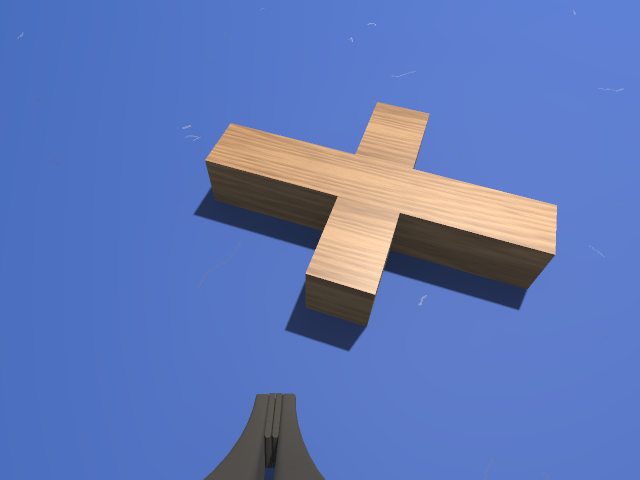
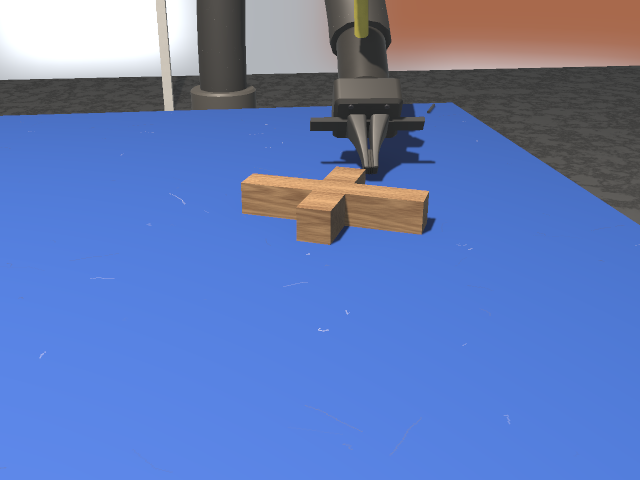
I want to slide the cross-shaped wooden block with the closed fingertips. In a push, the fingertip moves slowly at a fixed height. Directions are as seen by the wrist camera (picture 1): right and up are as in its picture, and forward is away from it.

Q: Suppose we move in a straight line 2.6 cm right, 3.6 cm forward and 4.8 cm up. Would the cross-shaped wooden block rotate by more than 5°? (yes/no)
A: no

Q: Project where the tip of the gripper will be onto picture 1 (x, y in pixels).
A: (348, 259)

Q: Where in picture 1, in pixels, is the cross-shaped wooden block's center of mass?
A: (372, 202)

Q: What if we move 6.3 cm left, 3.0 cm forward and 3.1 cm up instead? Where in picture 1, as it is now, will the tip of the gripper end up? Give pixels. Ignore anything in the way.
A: (128, 302)
